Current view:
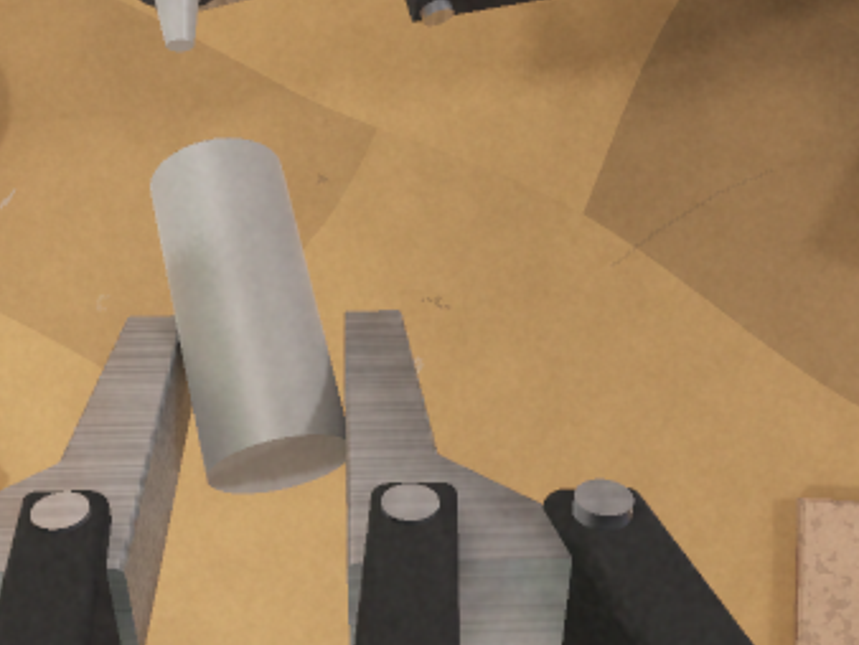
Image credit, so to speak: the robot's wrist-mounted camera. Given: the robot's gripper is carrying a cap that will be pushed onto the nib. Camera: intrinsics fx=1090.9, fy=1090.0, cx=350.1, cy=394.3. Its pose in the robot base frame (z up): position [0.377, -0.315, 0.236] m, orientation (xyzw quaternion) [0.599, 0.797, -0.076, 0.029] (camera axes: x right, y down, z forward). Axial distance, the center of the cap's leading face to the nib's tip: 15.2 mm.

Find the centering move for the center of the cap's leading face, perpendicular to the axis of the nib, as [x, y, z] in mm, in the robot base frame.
[1.0, -2.5, 1.8]

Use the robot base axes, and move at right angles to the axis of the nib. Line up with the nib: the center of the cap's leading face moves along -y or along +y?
-y

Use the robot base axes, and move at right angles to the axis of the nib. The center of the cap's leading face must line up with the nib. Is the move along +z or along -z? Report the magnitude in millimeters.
+z, 1.8 mm

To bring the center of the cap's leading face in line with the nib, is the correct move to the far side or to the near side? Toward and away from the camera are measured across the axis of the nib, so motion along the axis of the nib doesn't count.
near side

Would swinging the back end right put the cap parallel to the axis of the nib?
no

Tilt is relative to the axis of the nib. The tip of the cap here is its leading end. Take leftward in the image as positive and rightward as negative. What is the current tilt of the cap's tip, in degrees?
7°

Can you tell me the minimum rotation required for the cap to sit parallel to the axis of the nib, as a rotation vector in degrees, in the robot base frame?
[-5, 14, -11]

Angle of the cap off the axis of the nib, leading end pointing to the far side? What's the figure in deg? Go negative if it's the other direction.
+18

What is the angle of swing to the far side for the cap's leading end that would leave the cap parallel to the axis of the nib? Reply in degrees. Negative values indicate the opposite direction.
-18

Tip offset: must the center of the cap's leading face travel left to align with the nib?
yes

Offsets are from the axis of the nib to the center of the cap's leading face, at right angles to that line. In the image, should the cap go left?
Yes

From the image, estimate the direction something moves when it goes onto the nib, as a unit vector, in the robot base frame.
[-0.93, -0.36, -0.01]

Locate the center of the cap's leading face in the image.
[216, 178]

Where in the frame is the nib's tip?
[180, 45]

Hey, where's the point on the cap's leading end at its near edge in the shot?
[211, 137]

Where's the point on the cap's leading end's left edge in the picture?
[150, 188]

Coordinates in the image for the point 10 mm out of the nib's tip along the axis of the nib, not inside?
[185, 131]

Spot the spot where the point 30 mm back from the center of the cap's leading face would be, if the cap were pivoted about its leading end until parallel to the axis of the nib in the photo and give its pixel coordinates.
[235, 444]

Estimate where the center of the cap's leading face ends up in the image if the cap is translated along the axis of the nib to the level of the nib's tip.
[207, 48]

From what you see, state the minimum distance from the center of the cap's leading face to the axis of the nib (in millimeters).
3.2 mm

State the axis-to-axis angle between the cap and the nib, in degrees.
19°
